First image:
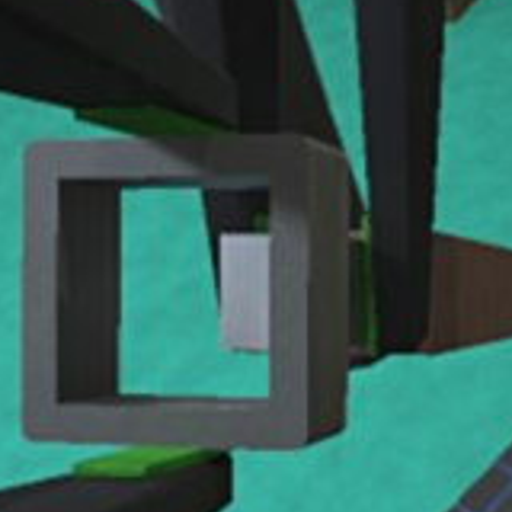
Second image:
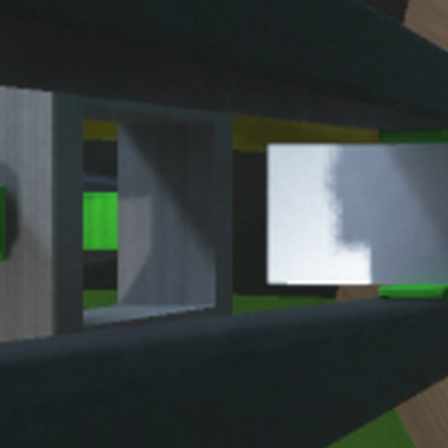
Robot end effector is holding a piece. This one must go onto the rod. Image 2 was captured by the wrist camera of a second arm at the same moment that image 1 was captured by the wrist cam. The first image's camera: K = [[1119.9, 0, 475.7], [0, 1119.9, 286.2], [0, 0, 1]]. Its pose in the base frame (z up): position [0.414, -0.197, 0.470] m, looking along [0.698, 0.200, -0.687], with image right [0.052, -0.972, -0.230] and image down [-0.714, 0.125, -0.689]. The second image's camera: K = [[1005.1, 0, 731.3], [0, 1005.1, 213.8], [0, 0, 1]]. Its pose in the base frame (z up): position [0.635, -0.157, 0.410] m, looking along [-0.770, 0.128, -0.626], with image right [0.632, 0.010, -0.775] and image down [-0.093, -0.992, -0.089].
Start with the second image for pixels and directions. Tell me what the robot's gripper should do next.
It's lined up and straight, so push it straight on.
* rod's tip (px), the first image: (275, 292)
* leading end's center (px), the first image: (215, 292)
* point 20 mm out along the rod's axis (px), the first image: (207, 292)
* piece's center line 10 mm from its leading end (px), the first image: (175, 291)
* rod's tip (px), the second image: (302, 214)
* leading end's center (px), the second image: (156, 214)
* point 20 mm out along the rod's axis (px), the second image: (138, 214)
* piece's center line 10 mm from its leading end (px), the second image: (75, 214)
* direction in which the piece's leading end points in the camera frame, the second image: [1.00, 0.00, -0.08]
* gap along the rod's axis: 17.9 mm
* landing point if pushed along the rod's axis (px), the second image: (302, 214)
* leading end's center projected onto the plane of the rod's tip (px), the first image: (275, 292)
